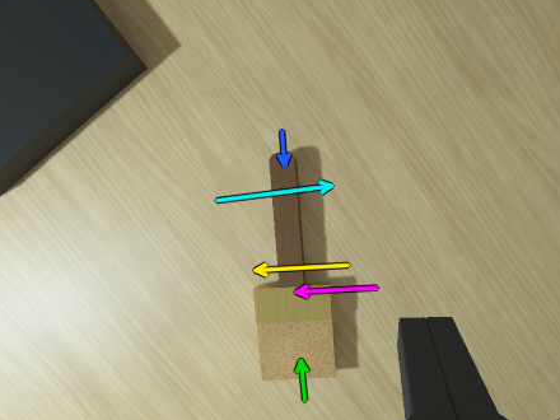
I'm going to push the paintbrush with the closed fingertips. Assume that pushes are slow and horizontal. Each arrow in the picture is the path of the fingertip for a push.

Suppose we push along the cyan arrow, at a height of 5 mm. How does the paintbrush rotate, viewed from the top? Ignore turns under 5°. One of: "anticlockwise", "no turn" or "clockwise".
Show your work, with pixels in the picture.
The push goes from (217, 200) to (331, 185).
In the picture, it goes mostly right.
The center of mass is at (293, 293).
The push's line passes above the center of mass.
Pushing right, above the center of mass, turns it clockwise.
Answer: clockwise
